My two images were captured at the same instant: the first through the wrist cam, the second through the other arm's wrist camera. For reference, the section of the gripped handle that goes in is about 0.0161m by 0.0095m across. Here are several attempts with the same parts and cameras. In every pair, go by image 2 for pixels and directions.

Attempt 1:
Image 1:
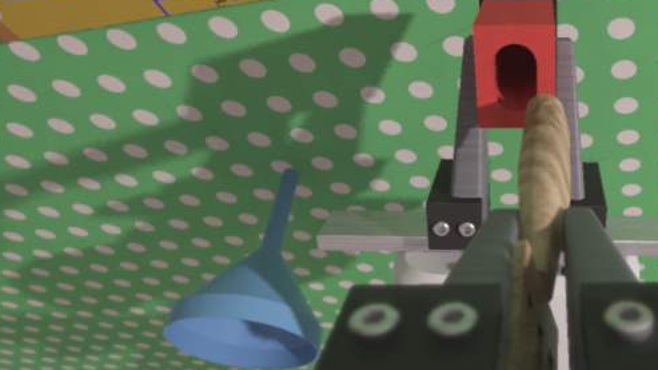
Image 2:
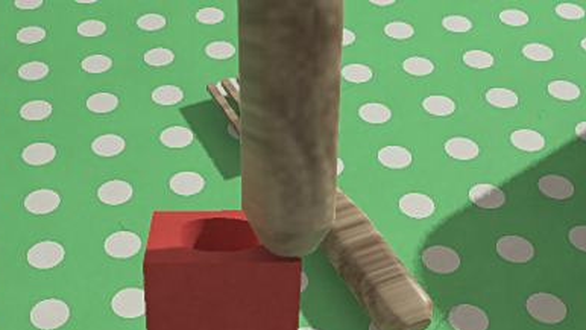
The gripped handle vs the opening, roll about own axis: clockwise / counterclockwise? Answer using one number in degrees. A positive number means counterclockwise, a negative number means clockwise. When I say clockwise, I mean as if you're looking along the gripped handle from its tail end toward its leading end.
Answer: 15
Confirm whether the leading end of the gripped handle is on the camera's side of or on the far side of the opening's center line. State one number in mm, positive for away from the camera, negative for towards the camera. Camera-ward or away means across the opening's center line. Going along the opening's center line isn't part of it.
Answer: -9.6
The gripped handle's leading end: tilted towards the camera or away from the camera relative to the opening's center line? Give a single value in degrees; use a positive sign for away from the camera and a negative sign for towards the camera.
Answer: 1

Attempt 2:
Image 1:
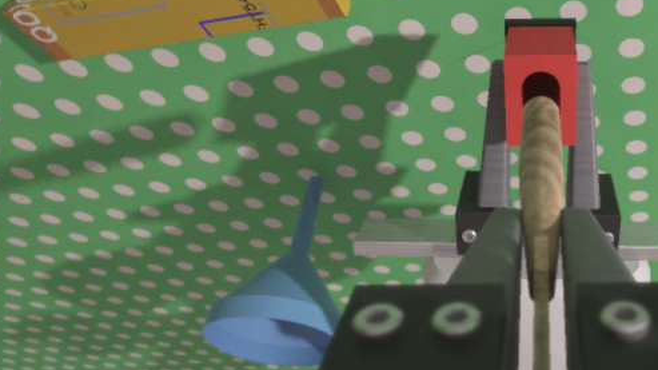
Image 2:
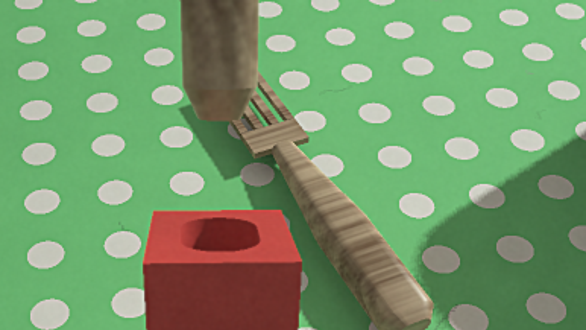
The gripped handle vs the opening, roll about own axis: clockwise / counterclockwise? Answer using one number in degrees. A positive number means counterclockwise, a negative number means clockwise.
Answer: 0
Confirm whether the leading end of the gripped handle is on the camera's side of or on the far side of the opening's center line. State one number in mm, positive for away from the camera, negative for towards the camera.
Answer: 0.0
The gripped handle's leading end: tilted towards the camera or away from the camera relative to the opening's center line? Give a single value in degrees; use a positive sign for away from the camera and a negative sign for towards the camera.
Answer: 0

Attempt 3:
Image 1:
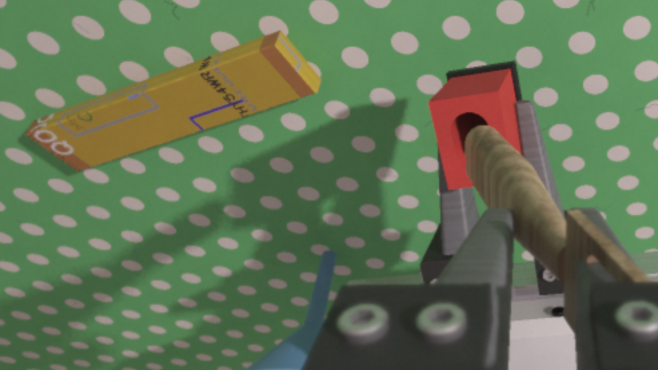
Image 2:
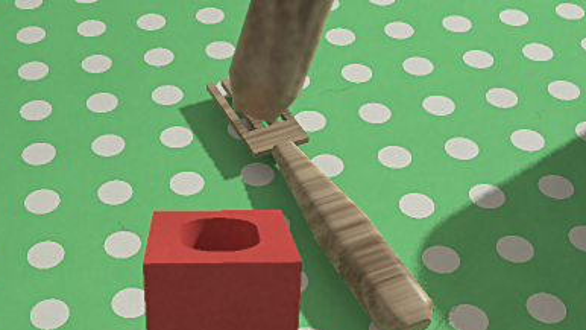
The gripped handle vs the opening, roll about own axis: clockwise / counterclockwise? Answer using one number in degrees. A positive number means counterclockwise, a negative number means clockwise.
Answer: -11
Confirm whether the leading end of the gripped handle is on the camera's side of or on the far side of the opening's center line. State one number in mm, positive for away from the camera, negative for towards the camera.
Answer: 1.5
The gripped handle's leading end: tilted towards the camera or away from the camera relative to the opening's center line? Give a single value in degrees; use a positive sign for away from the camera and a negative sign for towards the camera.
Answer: -1
